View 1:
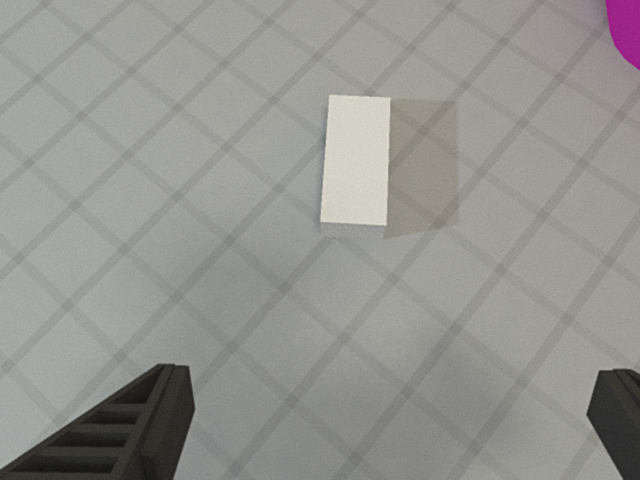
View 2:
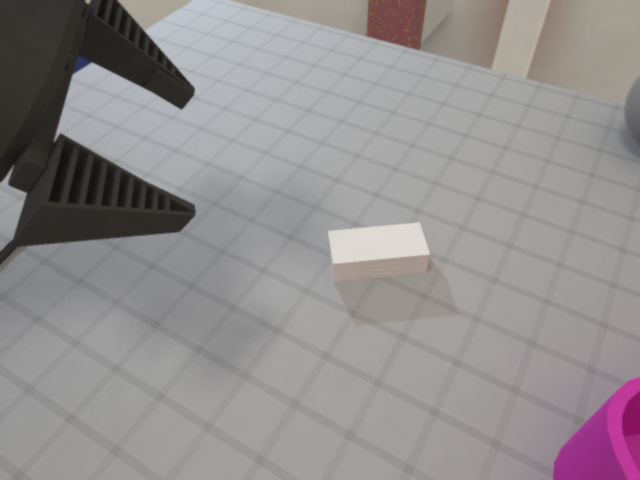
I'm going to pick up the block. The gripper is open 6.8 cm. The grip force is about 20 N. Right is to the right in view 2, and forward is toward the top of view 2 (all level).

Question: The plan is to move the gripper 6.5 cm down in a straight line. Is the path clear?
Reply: Yes
